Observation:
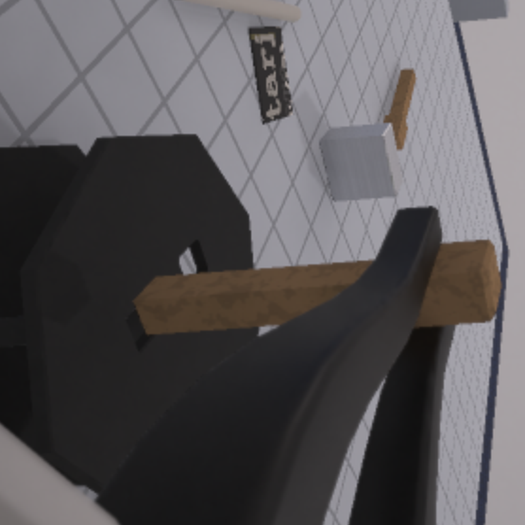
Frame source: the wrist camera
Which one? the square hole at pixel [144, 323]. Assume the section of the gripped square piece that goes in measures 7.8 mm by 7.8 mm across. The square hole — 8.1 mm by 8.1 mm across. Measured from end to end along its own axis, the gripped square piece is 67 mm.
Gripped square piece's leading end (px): (148, 305)
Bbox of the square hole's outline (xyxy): [127, 295, 160, 352]
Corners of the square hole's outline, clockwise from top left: (148, 295), (160, 327), (140, 352), (127, 319)
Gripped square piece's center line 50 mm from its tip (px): (404, 286)
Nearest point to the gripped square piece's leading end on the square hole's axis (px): (183, 320)
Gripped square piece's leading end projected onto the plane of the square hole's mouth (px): (106, 308)
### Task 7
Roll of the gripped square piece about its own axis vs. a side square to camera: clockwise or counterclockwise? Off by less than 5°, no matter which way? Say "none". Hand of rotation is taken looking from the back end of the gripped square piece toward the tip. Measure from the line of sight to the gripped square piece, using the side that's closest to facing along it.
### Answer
Counterclockwise
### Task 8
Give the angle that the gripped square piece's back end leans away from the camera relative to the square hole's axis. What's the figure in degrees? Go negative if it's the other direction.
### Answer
-1
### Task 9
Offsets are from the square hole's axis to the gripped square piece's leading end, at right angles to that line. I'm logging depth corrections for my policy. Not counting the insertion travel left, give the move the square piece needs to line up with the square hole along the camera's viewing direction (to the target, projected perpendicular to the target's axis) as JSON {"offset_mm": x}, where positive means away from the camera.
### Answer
{"offset_mm": 11.8}
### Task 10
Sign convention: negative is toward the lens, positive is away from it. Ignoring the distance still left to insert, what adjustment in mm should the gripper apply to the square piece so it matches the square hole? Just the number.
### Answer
11.8
